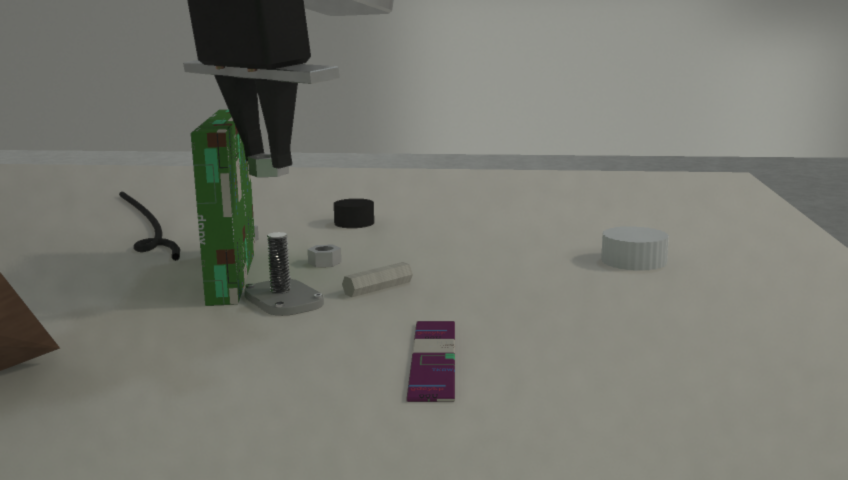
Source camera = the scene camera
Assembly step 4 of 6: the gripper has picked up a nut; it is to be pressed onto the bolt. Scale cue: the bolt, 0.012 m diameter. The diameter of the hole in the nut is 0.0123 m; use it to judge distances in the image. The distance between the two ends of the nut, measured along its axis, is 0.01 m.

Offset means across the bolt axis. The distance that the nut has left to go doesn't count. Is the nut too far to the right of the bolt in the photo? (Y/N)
N
